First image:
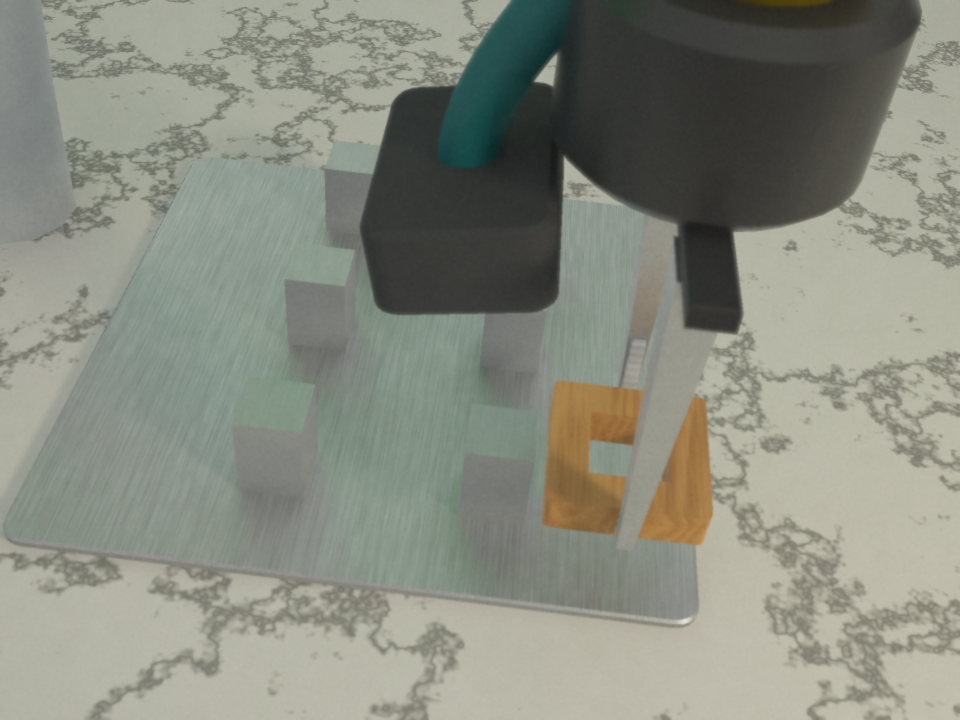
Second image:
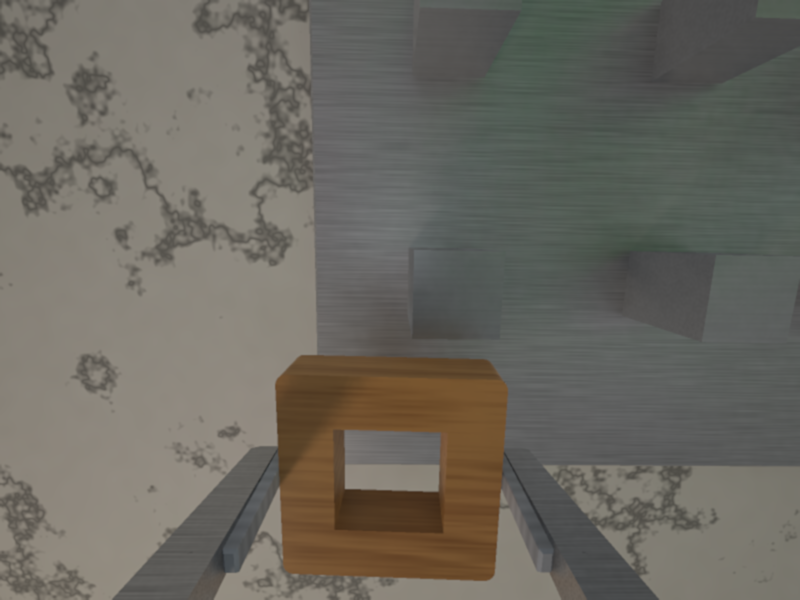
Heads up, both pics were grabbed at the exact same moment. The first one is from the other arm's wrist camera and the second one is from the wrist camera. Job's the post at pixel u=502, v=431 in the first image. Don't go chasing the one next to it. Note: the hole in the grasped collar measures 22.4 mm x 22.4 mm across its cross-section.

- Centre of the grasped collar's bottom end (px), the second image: [392, 447]
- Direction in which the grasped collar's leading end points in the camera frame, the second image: [0.02, -0.17, 0.99]
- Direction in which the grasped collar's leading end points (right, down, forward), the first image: [-0.07, 0.70, 0.71]
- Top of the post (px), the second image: [457, 295]
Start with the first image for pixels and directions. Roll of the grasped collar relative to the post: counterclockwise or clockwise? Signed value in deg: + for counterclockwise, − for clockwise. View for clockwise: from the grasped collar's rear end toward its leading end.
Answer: 0
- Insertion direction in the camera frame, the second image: [-0.02, -0.17, 0.99]
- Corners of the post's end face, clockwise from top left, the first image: [471, 403], [538, 411], [534, 461], [464, 452]
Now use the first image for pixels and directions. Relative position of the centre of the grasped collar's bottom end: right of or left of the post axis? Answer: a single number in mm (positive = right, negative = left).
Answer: 36.7
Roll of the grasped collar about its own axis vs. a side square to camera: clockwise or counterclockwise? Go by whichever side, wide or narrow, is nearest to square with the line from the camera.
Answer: Counterclockwise
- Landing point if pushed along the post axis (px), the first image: [620, 483]
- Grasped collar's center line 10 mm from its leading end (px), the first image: [628, 451]
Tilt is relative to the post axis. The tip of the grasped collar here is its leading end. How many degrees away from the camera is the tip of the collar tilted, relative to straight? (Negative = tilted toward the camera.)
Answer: 2°
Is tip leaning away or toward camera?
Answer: away
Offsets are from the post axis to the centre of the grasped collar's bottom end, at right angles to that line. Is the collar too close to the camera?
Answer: Yes.
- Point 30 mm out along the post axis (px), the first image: [512, 358]
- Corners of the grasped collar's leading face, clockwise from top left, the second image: [294, 354], [493, 358], [482, 533], [300, 527]
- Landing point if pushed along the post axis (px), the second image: [392, 437]
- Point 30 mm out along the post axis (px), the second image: [495, 328]
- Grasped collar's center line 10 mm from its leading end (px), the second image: [390, 475]
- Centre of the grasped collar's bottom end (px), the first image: [622, 473]
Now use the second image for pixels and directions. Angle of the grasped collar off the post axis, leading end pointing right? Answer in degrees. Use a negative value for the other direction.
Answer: 2
